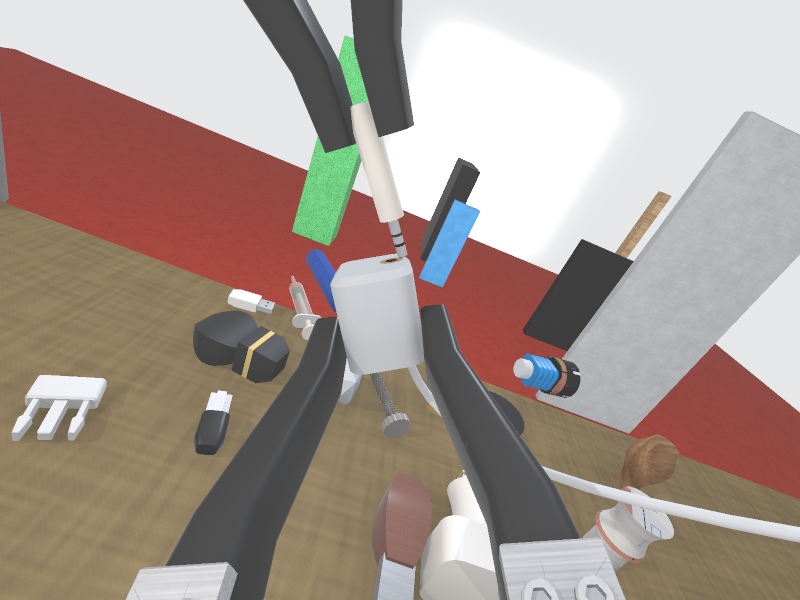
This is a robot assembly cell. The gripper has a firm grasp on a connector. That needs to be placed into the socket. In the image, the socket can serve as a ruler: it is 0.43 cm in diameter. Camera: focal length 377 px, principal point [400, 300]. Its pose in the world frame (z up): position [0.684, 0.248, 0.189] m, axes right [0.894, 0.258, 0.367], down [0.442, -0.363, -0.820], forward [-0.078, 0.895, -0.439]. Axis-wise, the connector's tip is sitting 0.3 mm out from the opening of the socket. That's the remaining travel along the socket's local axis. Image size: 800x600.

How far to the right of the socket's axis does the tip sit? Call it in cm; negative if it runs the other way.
+0.4
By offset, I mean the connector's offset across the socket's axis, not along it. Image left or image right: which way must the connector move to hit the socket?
Image left
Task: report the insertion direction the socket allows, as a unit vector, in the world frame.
[0.53, -0.01, -0.85]
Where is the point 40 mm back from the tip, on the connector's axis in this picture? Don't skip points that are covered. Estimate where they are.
[368, 136]
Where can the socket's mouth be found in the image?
[391, 260]
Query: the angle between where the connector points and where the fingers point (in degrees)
0 degrees
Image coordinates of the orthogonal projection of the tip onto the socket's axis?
[391, 259]
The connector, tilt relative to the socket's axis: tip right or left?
right
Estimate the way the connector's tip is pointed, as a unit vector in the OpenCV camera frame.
[0.27, 0.87, 0.42]
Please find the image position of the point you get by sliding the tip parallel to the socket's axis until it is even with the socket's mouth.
[403, 257]
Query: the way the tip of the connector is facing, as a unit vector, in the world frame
[0.59, 0.13, -0.80]
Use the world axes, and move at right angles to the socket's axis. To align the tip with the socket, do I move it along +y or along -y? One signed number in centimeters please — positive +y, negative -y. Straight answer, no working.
-0.3
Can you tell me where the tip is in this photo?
[403, 256]
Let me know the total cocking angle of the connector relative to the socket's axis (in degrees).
9 degrees
